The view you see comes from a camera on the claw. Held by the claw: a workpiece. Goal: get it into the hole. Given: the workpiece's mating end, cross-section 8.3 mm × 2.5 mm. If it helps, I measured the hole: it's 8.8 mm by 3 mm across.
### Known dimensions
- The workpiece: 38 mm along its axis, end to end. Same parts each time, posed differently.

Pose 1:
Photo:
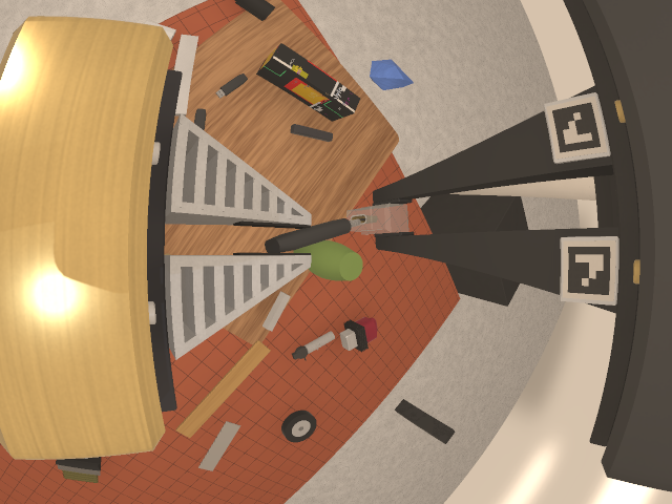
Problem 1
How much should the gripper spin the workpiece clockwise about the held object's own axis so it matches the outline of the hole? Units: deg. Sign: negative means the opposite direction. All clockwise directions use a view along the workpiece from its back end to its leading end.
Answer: 2.3
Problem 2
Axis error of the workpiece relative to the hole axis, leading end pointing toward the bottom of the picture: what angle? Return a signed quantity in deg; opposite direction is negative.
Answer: -10.5
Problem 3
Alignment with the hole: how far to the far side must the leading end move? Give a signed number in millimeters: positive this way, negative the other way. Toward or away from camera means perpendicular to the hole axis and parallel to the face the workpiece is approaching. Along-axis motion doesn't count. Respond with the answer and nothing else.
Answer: 4.3
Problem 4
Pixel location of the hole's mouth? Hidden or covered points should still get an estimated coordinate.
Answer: (358, 219)

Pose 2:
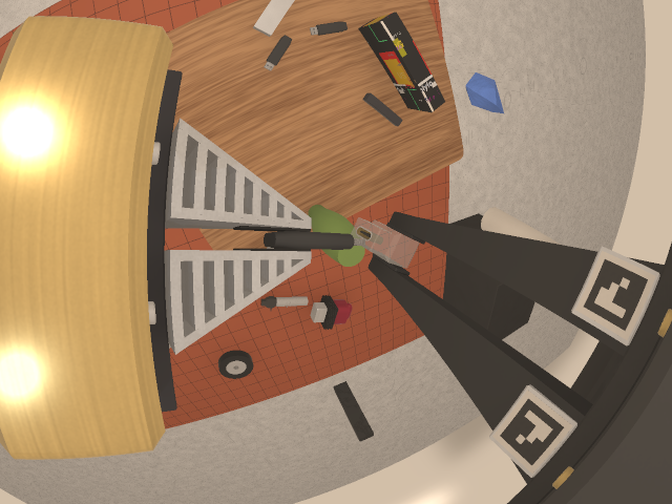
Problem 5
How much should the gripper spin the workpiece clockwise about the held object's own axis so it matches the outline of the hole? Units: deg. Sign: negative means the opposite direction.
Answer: 23.2
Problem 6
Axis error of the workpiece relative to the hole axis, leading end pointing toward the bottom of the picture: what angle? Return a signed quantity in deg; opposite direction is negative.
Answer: -12.9
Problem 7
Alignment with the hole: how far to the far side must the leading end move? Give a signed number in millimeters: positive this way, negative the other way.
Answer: -0.5
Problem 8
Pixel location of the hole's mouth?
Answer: (363, 233)

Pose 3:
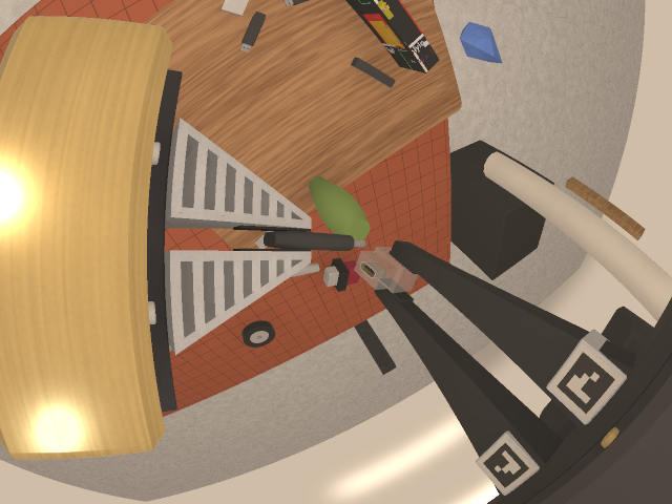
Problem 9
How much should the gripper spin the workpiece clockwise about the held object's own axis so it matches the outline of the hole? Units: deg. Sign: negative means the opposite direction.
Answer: 29.0
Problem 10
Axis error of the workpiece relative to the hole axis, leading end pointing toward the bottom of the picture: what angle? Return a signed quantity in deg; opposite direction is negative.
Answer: 1.0
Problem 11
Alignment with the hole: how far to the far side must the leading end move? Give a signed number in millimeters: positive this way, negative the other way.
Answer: 1.6
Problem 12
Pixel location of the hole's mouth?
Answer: (367, 269)

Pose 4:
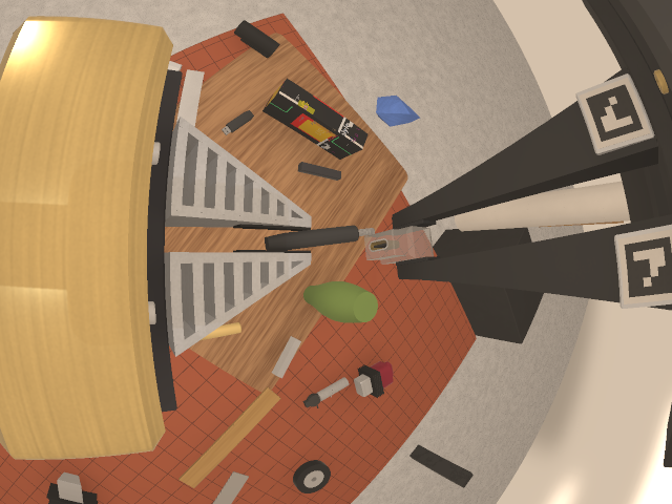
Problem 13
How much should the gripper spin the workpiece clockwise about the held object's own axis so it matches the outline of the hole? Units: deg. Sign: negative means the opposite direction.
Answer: -7.8
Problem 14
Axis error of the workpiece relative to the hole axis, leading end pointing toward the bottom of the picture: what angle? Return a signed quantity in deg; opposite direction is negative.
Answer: -8.7
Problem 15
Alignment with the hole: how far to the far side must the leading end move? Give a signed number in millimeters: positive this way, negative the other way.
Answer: -1.5
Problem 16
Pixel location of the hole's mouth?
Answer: (378, 245)

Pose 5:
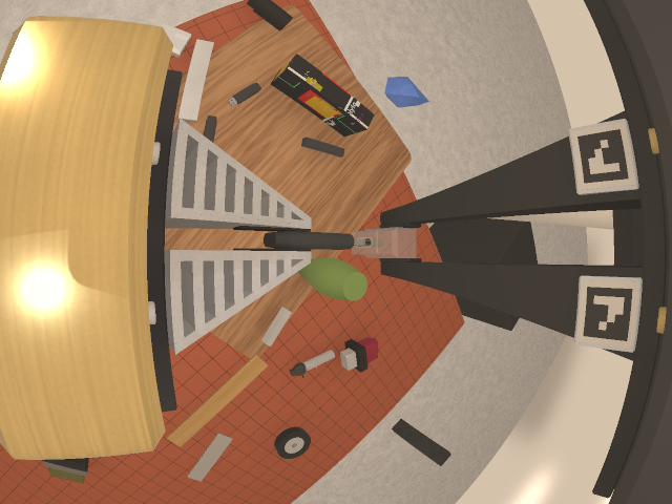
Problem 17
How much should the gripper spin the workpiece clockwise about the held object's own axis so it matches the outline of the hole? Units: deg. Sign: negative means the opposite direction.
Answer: 0.0
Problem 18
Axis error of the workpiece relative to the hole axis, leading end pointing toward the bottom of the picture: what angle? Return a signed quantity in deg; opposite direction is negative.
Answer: 0.0
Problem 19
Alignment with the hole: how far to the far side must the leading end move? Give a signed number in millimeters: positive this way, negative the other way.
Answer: 0.0
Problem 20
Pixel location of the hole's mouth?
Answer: (363, 242)

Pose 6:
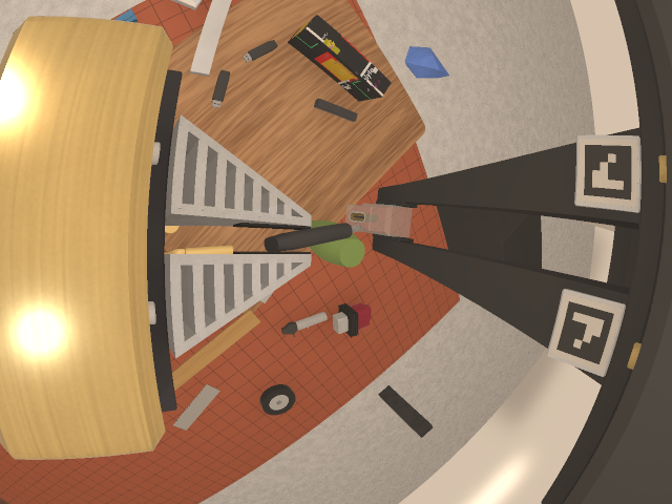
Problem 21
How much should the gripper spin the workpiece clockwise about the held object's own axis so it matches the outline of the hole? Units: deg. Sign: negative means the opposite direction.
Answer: 9.5
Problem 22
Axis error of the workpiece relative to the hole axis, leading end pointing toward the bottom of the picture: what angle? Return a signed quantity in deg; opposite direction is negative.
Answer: -10.3
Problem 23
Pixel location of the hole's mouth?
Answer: (357, 216)

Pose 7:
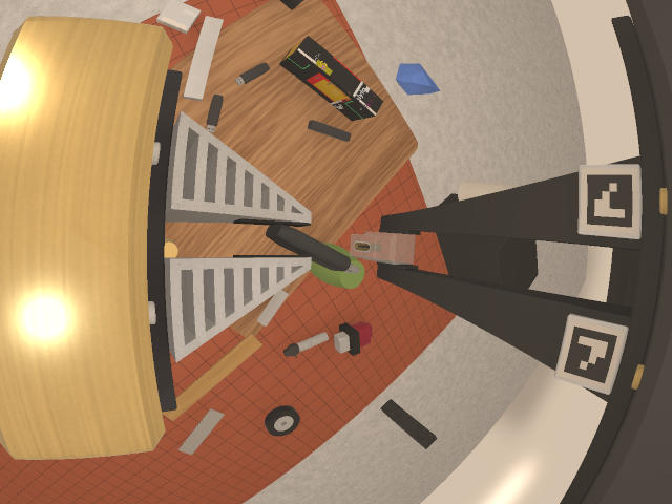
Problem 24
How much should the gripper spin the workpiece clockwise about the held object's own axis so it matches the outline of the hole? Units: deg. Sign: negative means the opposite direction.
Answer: 5.8
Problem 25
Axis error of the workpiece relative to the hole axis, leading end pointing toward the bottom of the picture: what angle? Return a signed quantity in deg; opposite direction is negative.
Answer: 21.4
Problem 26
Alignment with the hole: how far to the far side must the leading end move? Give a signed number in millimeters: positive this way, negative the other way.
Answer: -0.6
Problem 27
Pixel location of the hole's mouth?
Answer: (361, 246)

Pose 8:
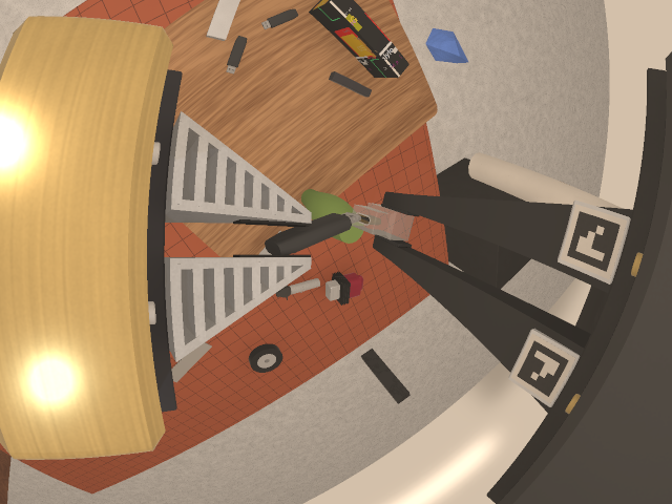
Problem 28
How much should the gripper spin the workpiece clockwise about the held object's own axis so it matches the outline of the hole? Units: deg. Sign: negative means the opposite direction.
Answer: 4.2
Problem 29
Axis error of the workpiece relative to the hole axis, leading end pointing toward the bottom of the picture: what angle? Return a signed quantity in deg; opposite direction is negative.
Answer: -19.2
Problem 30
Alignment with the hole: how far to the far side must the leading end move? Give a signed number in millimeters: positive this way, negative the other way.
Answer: 4.9
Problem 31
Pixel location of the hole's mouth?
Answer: (362, 218)
